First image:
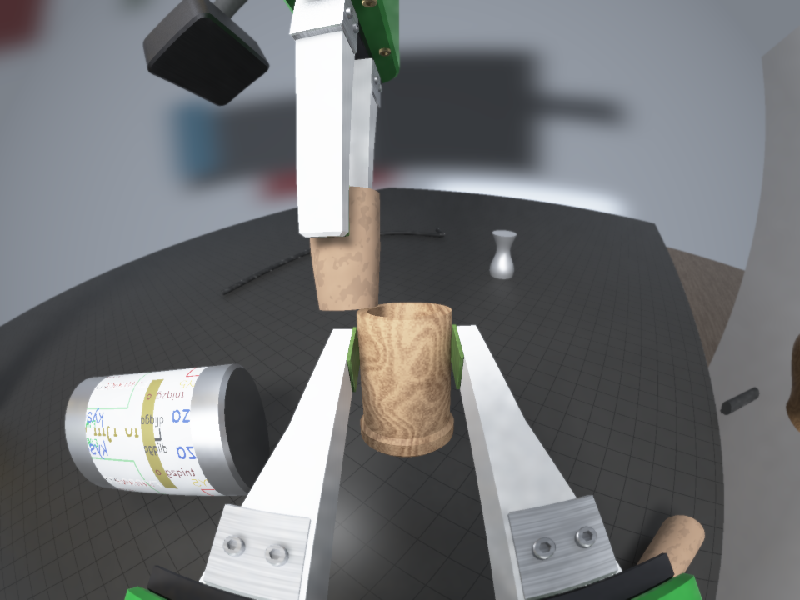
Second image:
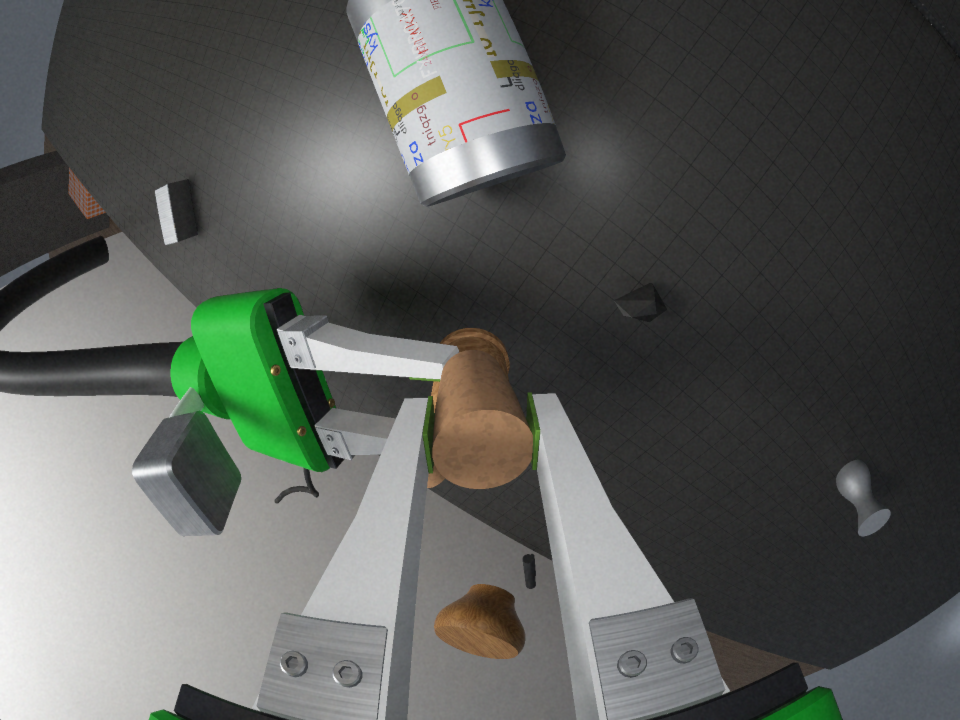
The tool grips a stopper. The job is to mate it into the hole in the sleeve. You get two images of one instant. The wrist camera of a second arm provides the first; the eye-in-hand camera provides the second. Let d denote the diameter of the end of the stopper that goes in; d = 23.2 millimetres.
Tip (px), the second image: x=471, y=377
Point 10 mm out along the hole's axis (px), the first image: x=403, y=279
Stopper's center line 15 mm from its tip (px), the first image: x=346, y=262

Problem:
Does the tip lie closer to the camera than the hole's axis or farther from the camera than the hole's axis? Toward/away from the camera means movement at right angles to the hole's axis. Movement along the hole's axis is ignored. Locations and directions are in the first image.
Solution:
Farther

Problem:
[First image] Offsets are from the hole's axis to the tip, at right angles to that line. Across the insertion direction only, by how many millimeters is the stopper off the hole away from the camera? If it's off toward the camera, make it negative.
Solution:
+4 mm
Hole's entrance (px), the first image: x=404, y=310
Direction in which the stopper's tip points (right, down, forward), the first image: [0.05, 1.00, 0.07]
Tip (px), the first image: x=348, y=307

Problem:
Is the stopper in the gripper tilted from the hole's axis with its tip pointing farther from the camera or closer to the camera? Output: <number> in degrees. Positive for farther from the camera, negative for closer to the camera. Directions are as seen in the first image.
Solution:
-5

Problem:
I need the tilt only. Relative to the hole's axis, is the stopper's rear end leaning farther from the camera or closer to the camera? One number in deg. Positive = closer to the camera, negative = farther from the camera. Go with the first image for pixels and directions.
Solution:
-5
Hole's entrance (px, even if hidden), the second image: x=471, y=422
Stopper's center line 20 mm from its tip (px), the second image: x=477, y=412
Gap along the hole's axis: 1 mm
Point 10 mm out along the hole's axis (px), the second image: x=471, y=440
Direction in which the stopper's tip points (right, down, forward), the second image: [-0.10, -0.44, 0.89]
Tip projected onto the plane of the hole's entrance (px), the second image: x=471, y=376
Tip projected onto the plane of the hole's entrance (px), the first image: x=348, y=309
